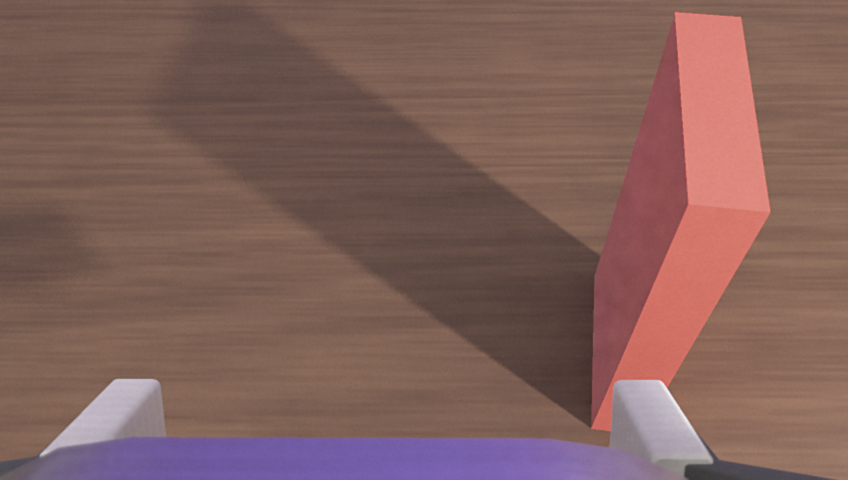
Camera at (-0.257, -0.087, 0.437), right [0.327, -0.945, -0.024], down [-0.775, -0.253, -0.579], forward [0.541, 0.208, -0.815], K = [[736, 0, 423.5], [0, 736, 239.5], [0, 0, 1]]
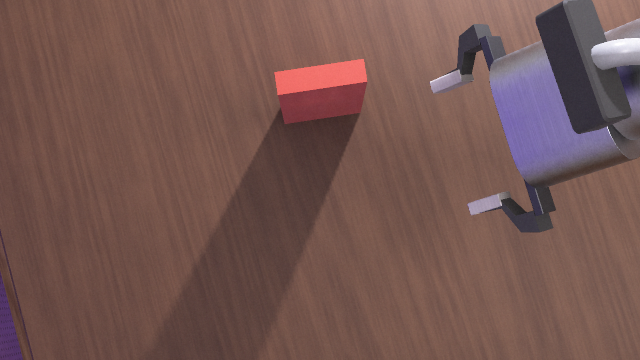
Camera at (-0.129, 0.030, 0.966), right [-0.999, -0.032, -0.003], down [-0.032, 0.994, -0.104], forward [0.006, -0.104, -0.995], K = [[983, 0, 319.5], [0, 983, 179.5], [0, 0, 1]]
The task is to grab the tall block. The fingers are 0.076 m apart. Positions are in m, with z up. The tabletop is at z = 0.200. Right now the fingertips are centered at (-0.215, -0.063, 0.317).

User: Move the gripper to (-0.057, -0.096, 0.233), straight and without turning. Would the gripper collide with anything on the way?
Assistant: Yes.

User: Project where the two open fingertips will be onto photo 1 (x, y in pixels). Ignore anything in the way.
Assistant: (532, 146) and (739, 145)
